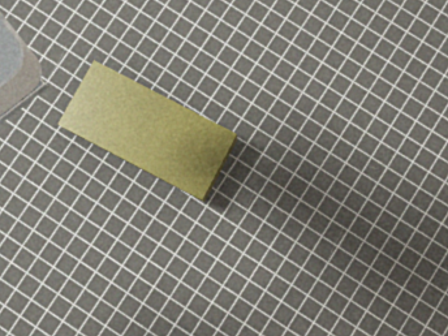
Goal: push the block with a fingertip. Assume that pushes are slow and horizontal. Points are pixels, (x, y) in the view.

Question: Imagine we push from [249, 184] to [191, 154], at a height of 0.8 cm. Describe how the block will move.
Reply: It slides along with almost no turn.
